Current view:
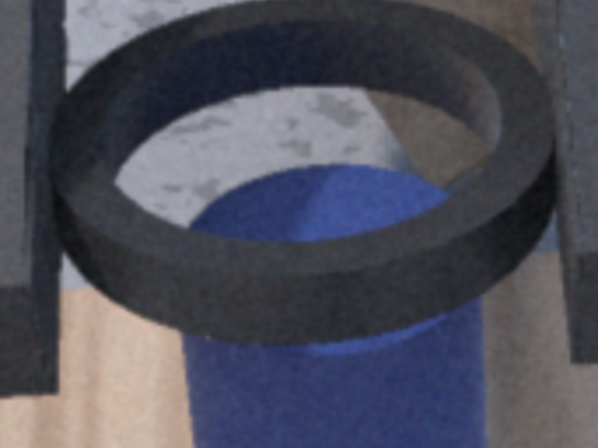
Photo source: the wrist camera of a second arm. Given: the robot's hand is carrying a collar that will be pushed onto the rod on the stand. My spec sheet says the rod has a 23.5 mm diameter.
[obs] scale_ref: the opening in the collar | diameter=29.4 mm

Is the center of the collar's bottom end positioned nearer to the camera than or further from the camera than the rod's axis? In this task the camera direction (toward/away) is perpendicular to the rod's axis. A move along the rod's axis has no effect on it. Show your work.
Bottom at (305, 193), rod at (327, 255)
Gap along the axis ≈ 7.1 mm
Pushed straight on, it lands at (311, 268)
Its miss has a component of 11.6 px nearer to the camera
Scale that way ≈ 8.22 px/mm
Offset = 11.6 / 8.22 = 1.4 mm
So: Nearer
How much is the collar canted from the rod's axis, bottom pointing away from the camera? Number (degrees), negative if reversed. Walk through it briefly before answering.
If it were straight, the collar would be seen about 53° from end-on
It's seen about 55° from end-on
Its upper end leans 55 - 53 = 2° further from the camera, so its bottom points nearer to the camera
So: -2
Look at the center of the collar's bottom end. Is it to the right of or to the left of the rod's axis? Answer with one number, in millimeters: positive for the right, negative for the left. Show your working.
Bottom at (305, 193), rod at (327, 255)
Gap along the axis ≈ 7.1 mm
Pushed straight on, it lands at (311, 268)
Its miss has a component of 16.3 px to the left
Scale that way ≈ 13.18 px/mm
Offset = 16.3 / 13.18 = 1.2 mm
So: -1.2
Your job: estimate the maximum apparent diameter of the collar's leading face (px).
502 px
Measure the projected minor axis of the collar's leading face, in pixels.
285 px
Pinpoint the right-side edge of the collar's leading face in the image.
(555, 175)
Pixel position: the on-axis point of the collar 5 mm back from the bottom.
(301, 137)
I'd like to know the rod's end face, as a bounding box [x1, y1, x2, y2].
[174, 163, 481, 356]
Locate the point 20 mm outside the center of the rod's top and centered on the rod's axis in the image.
(311, 37)
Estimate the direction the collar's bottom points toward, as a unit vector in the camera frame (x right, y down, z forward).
[0.05, 0.84, 0.54]
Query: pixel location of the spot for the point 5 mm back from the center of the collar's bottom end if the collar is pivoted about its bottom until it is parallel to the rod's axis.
(301, 139)
